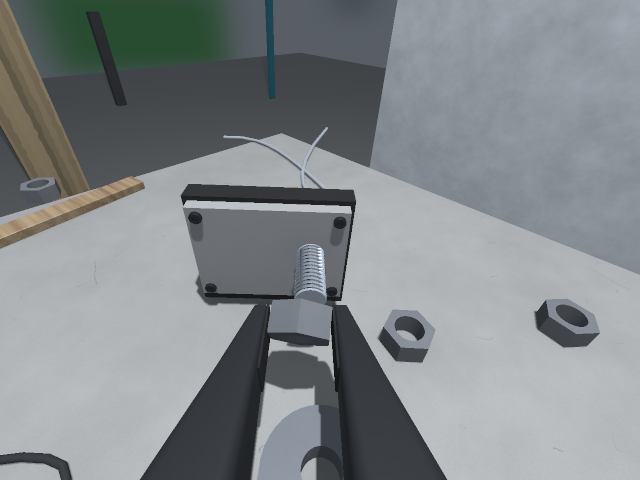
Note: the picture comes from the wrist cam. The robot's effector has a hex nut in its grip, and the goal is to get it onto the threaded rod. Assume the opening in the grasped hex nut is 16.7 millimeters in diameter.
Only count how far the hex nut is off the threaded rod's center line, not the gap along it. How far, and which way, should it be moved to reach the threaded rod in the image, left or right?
3.3 mm right
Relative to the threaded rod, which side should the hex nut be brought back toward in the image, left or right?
Right
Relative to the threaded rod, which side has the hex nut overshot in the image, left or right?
Left
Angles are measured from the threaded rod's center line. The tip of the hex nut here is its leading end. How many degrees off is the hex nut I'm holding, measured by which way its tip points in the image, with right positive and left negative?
6.5°
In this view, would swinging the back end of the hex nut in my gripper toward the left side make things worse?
Yes
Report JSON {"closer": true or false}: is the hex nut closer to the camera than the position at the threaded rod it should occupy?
{"closer": true}
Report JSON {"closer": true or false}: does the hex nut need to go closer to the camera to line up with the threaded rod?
{"closer": false}
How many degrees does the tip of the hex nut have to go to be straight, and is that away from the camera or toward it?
24.6°, away from the camera
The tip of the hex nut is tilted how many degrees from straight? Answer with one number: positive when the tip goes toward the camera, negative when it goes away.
+24.6°
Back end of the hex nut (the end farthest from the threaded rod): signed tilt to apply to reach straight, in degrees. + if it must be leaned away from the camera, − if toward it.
-24.6°
